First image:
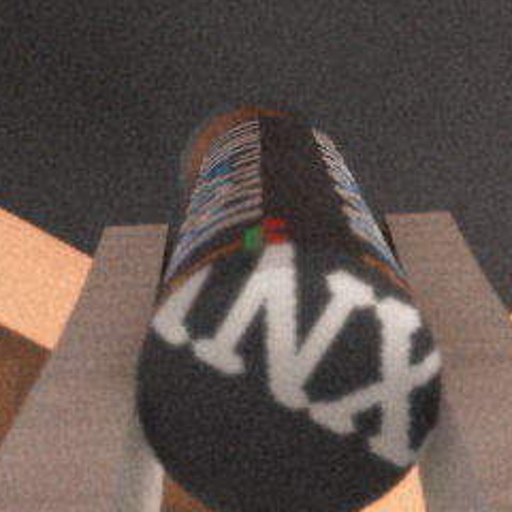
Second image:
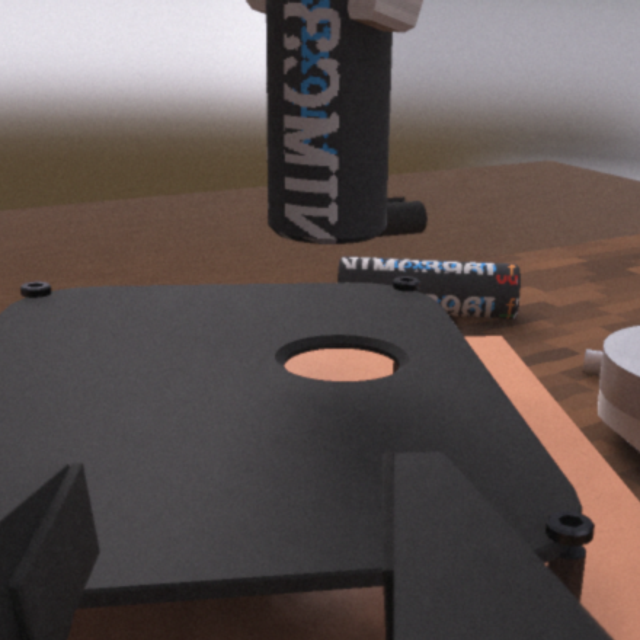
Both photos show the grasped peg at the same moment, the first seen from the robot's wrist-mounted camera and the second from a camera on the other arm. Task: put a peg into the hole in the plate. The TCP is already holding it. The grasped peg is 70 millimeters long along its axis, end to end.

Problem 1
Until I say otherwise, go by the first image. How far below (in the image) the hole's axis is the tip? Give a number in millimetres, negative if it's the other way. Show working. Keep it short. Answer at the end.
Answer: Tip at (272, 191), hole at (256, 174)
Gap along the axis ≈ 24.1 mm
Pushed straight in, it lands at (269, 161)
Its miss has a component of 13.1 px up in the image
Scale that way ≈ 5.98 px/mm
Offset = 13.1 / 5.98 = 2.2 mm
Final answer: -2.2

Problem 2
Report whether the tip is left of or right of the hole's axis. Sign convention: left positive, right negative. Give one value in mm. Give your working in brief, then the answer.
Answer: Tip at (272, 191), hole at (256, 174)
Gap along the axis ≈ 24.1 mm
Pushed straight in, it lands at (269, 161)
Its miss has a component of 13.5 px right
Scale that way ≈ 6.05 px/mm
Offset = 13.5 / 6.05 = 2.2 mm
Final answer: -2.2
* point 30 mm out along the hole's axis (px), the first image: (256, 216)
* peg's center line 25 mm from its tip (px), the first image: (275, 235)
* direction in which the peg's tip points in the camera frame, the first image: [0.01, -0.27, 0.96]
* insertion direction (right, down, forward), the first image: [0.01, -0.27, 0.96]
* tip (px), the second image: (327, 231)
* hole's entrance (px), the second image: (342, 356)
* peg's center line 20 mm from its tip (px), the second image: (328, 119)
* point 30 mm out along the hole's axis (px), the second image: (344, 200)
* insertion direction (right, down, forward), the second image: [-0.04, 0.93, 0.36]
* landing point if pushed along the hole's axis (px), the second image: (325, 355)
